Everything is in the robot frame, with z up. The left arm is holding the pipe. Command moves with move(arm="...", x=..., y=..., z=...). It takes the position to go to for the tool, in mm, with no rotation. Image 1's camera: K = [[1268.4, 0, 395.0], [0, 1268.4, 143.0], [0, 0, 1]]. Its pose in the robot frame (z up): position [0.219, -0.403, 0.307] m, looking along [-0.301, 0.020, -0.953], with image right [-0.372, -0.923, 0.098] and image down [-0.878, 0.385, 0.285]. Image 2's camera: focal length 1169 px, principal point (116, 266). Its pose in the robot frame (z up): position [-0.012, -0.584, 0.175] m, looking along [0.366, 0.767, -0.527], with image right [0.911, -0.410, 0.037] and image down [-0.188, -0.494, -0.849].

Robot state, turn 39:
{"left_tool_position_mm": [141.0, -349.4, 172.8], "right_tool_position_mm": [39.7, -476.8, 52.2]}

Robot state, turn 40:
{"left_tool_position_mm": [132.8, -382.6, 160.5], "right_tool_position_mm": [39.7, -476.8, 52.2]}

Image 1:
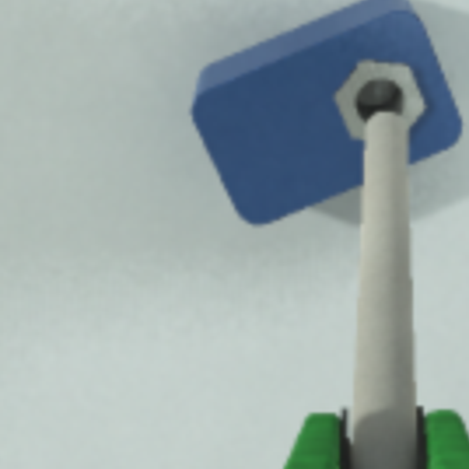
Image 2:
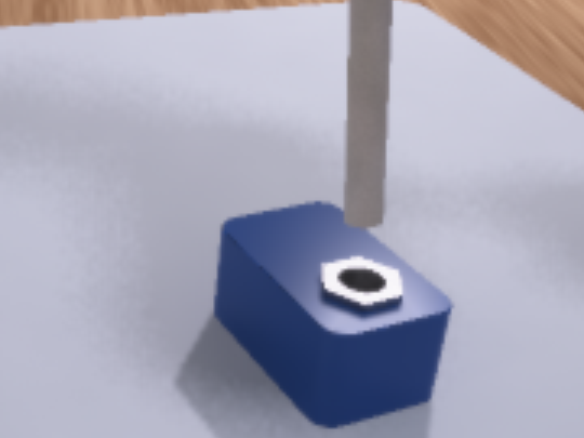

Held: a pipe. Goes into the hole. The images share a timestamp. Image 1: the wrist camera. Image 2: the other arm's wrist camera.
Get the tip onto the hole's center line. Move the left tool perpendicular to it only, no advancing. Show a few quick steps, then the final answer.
Now at [132.8, -382.6, 160.5]
Move by [1.9, -0.8, 0.0]
x: 132.8 + 1.9 = 134.7
y: -382.6 - 0.8 = -383.4
z: 160.5 + 0.0 = 160.5
Answer: move(arm="left", x=134.7, y=-383.4, z=160.5)
